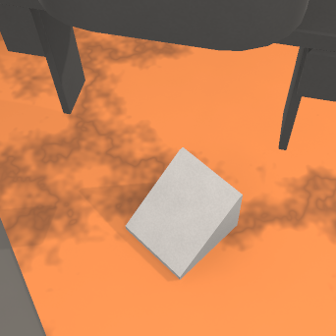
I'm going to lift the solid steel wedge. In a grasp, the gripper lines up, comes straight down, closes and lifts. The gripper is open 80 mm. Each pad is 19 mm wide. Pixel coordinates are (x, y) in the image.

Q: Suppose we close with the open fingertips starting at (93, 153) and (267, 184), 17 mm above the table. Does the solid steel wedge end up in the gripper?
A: No.
